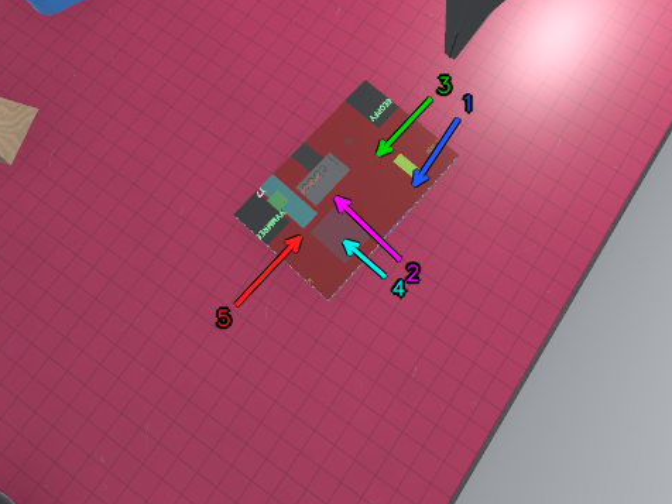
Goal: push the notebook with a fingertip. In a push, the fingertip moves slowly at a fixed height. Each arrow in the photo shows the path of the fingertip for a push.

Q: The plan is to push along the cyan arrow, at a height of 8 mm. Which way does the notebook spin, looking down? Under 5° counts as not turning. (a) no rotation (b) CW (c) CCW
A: b
